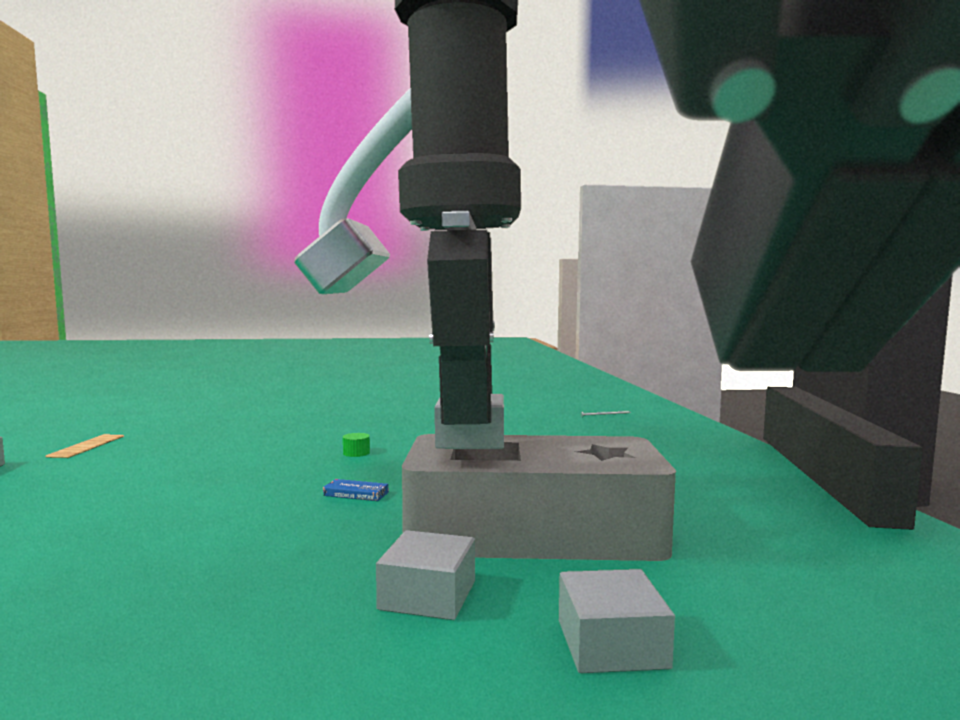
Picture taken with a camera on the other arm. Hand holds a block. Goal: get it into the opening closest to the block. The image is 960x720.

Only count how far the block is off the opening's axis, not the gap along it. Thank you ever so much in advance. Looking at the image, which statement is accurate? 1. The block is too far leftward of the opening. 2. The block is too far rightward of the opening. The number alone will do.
1

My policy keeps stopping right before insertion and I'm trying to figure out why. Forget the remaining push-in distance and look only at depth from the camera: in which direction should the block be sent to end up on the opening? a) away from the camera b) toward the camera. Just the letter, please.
a

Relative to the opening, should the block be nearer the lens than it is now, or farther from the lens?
Farther
